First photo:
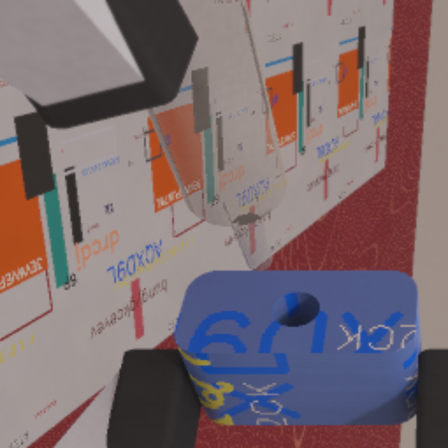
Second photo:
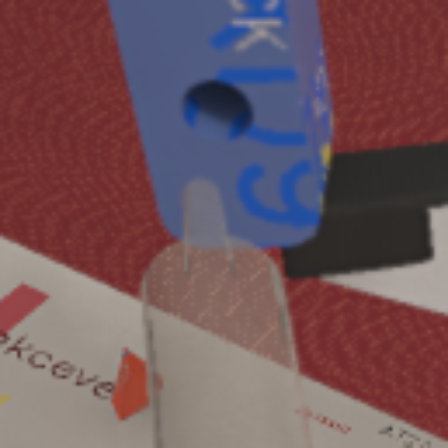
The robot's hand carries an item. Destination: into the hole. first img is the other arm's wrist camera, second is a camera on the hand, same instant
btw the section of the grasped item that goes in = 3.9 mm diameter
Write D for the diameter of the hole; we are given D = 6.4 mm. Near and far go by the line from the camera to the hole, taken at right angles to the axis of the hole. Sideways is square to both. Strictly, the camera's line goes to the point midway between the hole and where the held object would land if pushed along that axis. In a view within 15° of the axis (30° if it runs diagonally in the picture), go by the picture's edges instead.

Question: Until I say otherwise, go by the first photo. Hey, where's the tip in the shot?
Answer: (259, 261)
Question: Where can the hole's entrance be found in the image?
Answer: (295, 309)
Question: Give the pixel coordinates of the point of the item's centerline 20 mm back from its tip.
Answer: (225, 155)
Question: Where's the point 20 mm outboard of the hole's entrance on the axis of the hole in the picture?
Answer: (268, 190)
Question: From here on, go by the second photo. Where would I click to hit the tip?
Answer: (200, 194)
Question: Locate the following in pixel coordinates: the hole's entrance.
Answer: (217, 111)
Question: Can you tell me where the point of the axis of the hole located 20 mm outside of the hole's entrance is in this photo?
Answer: (183, 245)
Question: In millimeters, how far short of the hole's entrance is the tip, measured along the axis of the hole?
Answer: 7.9 mm
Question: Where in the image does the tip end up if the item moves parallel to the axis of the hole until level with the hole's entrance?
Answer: (213, 144)
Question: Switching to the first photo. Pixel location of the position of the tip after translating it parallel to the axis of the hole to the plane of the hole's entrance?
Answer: (270, 303)
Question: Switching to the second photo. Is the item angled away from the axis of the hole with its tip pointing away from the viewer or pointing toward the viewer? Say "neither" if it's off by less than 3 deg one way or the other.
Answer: Away
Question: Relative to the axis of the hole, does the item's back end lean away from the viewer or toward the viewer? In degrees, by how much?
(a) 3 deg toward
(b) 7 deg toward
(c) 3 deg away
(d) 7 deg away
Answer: b
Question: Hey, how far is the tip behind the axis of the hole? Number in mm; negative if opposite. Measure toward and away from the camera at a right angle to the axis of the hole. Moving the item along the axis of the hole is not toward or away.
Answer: 3.7
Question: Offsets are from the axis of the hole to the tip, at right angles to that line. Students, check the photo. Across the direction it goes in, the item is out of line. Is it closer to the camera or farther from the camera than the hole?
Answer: Farther
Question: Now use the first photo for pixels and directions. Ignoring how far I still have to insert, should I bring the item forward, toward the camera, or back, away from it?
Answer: I should bring it forward.
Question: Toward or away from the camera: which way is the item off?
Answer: Away from the camera
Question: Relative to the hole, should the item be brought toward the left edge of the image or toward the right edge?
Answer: It should be brought toward the right edge.
